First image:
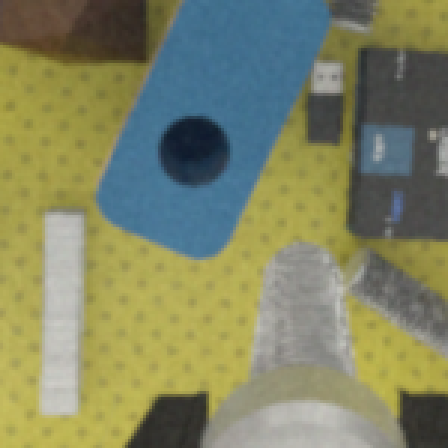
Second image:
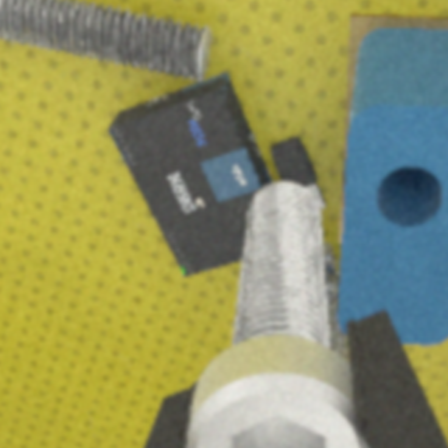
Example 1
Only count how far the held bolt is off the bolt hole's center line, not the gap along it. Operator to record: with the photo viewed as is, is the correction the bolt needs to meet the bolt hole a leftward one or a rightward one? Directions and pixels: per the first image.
Leftward
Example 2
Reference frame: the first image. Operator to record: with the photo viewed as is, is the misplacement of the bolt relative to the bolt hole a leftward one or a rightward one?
Rightward
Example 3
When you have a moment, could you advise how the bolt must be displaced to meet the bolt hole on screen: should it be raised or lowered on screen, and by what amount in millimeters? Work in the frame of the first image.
Raised, 28 mm
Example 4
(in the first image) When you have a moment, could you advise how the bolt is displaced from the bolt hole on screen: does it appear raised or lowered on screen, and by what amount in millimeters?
Lowered, 28 mm
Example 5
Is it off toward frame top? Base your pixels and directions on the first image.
No
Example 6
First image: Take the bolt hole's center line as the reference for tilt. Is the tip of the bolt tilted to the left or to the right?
The tip is tilted to the right.
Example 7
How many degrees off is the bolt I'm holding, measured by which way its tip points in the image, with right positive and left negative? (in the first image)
8°
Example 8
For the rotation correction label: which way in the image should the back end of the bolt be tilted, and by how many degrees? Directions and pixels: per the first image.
Right, 8°
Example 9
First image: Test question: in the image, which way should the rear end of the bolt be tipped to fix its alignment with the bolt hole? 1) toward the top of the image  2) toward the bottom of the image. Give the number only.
1
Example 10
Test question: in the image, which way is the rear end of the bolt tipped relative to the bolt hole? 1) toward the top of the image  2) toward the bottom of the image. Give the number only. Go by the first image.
2
